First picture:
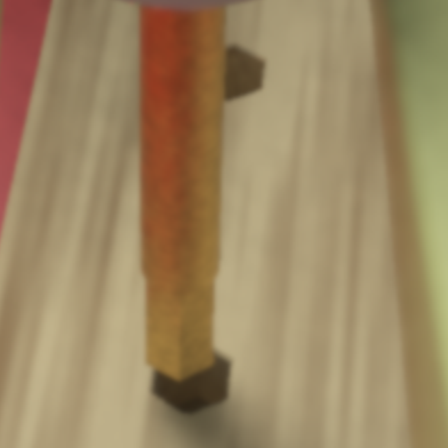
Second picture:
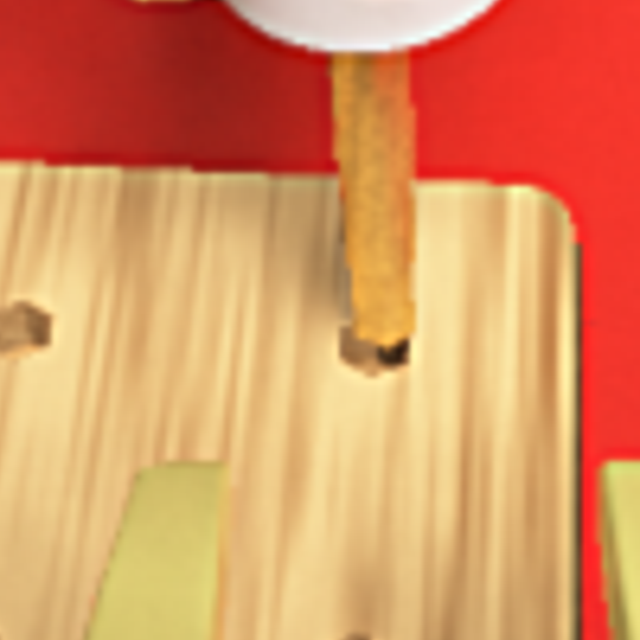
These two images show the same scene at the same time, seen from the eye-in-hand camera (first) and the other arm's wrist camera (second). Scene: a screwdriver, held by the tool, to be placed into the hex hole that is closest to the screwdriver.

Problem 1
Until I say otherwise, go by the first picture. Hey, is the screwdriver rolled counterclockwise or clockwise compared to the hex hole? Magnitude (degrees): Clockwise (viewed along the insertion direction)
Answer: counterclockwise, 7°

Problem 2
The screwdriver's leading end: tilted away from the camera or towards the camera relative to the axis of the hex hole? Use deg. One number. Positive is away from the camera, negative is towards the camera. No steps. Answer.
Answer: -1

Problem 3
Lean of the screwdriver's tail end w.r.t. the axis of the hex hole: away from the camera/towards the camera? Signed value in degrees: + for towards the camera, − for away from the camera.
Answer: -1

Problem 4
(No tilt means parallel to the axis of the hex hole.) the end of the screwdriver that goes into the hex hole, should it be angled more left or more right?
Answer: right

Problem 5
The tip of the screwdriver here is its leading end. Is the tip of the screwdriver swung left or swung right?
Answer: It's swung left.
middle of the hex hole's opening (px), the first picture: [191, 376]
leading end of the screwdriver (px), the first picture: [179, 351]
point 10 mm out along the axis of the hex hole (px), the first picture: [187, 292]
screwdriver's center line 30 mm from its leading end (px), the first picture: [181, 71]
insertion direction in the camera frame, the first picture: [0.04, 0.82, 0.57]
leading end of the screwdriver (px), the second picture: [384, 322]
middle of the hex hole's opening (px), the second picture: [374, 343]
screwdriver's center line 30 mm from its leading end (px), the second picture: [371, 91]
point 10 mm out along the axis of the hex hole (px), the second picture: [374, 273]
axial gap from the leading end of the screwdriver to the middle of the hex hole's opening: 3.0 mm
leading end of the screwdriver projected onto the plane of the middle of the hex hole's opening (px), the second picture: [384, 343]
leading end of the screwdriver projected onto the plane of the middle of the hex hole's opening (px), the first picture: [180, 376]

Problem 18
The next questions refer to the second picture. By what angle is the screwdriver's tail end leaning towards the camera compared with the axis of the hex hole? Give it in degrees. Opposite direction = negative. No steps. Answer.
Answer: 1

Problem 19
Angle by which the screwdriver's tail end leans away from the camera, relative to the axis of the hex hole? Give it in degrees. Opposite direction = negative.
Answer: -1
